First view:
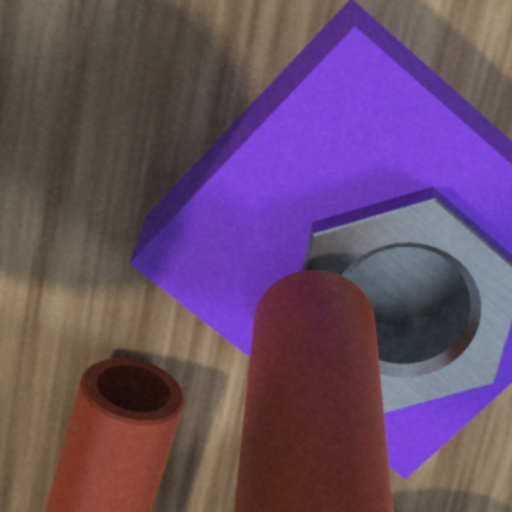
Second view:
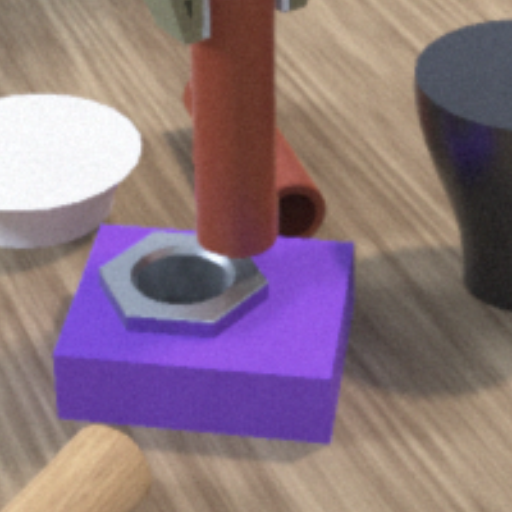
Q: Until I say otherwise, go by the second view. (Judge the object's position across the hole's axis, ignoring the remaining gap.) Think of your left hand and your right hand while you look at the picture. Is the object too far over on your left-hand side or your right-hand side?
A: It's too far over on the right-hand side.

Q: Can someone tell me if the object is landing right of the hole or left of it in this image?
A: It's landing right of it.

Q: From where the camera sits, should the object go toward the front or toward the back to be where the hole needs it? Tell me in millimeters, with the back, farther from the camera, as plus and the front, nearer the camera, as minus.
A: -7.9 mm

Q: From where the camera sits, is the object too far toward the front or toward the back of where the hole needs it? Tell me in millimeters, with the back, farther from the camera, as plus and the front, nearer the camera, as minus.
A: +7.9 mm

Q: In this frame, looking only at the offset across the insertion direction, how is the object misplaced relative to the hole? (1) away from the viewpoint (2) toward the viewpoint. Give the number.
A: 1
